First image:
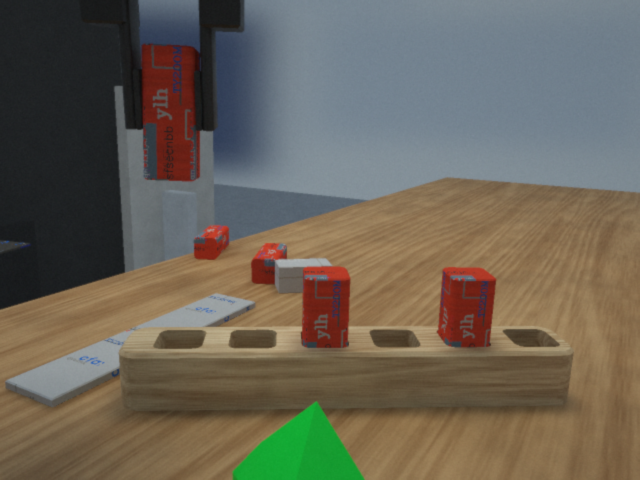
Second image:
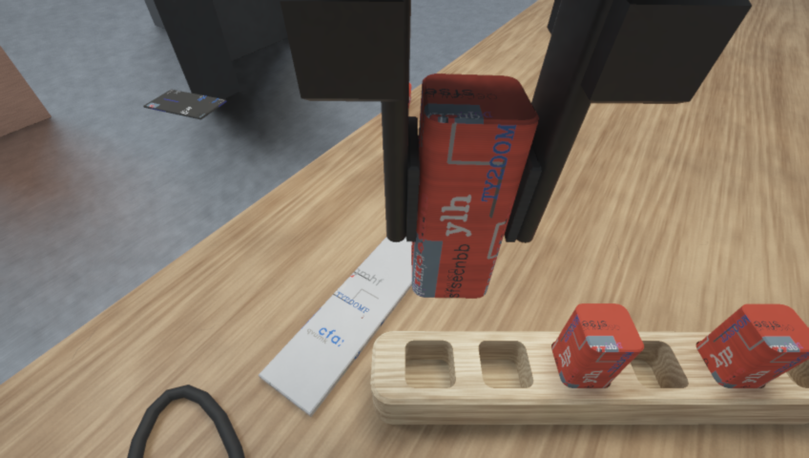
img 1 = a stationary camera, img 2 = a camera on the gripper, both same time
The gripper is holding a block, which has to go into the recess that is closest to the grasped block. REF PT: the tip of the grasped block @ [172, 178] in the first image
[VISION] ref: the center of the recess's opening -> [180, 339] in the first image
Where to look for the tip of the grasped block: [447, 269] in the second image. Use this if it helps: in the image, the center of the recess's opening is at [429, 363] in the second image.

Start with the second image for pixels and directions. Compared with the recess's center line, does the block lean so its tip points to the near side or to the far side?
near side
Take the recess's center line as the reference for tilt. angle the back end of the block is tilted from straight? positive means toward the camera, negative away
-2°
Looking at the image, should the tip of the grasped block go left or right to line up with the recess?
left
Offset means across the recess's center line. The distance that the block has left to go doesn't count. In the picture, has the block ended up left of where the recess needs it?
No
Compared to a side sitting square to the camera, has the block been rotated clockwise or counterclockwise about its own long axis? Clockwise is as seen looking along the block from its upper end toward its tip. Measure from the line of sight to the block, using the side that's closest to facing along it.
counterclockwise
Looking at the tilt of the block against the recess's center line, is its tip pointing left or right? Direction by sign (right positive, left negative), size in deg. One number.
-1
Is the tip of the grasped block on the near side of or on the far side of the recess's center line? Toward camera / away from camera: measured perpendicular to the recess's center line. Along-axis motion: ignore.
near side
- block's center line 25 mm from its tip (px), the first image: [172, 115]
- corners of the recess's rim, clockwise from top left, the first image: [161, 330], [207, 329], [201, 348], [151, 348]
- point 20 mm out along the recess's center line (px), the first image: [179, 296]
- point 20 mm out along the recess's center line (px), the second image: [432, 340]
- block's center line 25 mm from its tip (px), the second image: [459, 200]
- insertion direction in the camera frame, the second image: [-0.01, 0.70, 0.72]
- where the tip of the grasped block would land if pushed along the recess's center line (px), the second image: [431, 378]
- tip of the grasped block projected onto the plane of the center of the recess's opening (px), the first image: [178, 344]
